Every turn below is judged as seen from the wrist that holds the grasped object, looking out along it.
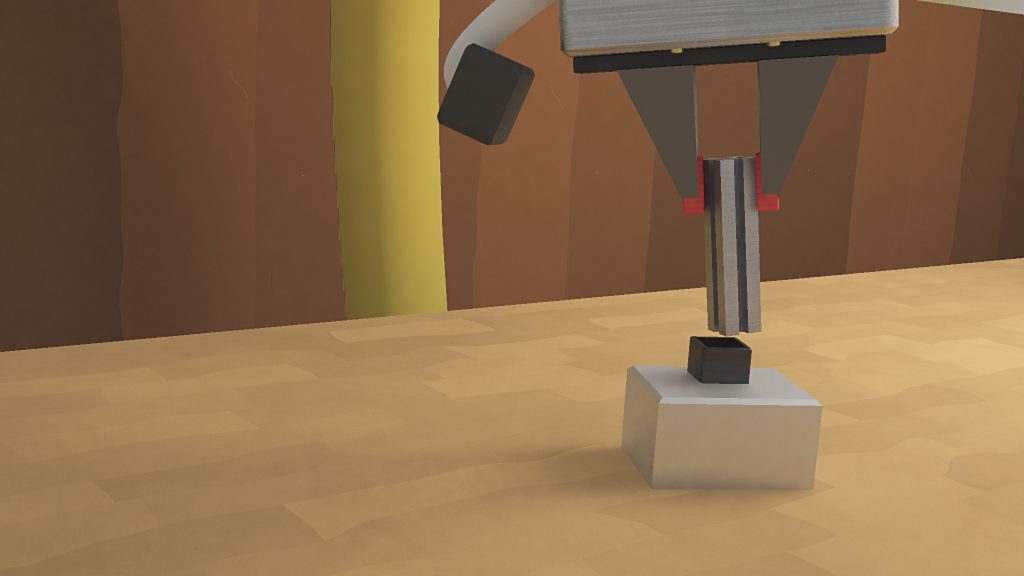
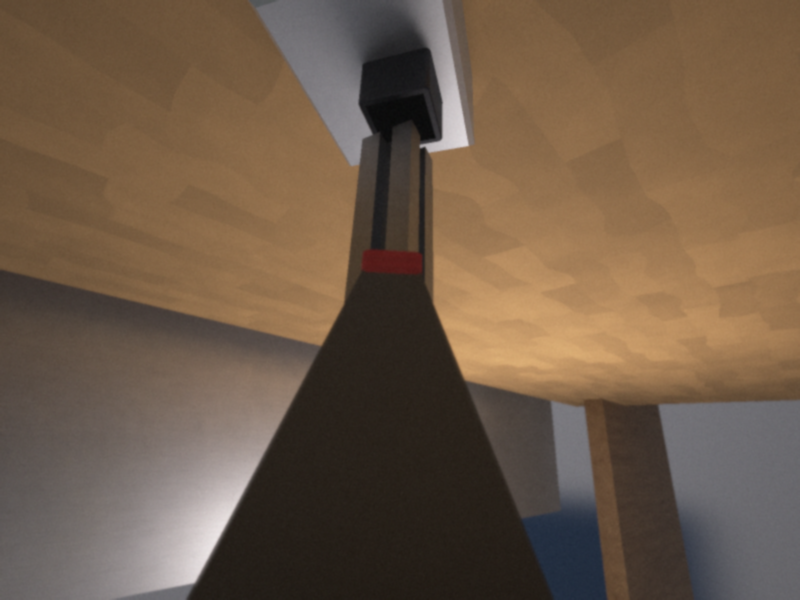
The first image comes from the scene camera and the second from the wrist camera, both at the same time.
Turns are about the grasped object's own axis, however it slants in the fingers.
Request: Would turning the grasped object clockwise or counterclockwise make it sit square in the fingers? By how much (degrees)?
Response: clockwise, 28°
